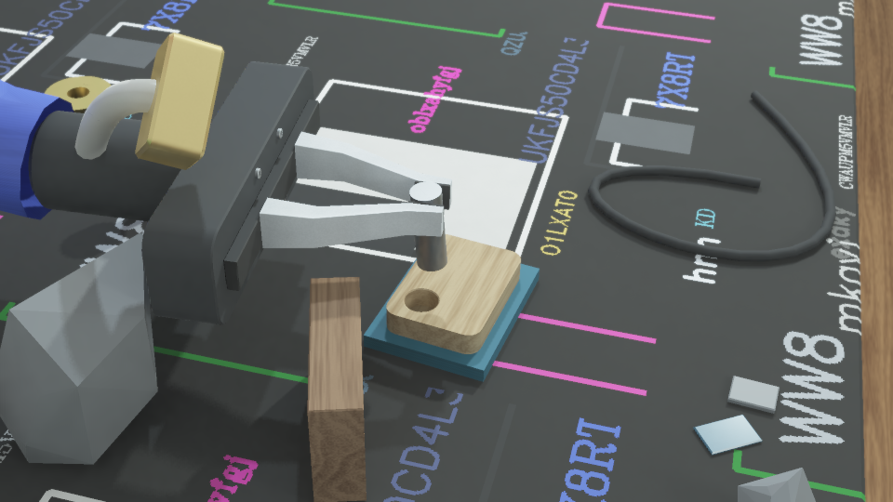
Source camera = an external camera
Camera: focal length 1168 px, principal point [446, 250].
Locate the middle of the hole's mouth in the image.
[421, 300]
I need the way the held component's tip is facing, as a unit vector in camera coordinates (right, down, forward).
[0.06, 0.77, 0.63]
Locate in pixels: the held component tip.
[432, 261]
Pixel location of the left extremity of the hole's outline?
[404, 299]
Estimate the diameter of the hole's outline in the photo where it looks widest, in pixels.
35 px
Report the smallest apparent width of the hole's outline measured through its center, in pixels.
22 px
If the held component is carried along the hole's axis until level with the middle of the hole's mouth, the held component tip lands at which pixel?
[431, 300]
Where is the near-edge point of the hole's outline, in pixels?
[421, 311]
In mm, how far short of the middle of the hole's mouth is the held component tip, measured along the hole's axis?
24.7 mm
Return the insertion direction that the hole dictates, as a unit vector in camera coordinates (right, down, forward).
[-0.02, 0.79, 0.62]
